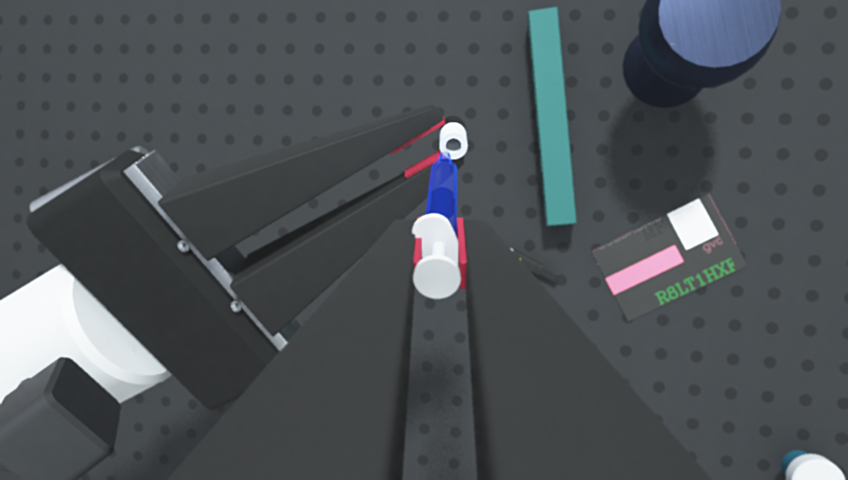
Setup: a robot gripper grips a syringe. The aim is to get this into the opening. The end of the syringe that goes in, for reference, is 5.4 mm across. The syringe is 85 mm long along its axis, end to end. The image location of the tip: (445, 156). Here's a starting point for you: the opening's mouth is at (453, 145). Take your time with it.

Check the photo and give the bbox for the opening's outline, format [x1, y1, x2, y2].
[445, 138, 461, 153]
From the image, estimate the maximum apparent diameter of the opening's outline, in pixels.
16 px
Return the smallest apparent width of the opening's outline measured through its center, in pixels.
16 px
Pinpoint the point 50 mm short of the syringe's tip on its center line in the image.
(441, 215)
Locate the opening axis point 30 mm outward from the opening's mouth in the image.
(454, 175)
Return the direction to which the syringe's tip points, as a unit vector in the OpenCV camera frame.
[0.04, -0.45, 0.89]
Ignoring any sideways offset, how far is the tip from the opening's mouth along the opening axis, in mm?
1 mm
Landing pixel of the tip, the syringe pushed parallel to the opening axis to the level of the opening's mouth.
(445, 155)
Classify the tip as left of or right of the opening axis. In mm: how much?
left, 3 mm
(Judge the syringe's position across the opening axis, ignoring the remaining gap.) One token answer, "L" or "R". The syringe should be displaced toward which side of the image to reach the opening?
R
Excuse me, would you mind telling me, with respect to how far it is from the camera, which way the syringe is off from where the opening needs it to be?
Too far from the camera
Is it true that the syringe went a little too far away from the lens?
Yes
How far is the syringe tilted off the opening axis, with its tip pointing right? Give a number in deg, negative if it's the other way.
1
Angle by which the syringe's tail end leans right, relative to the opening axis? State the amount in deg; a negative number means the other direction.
-1
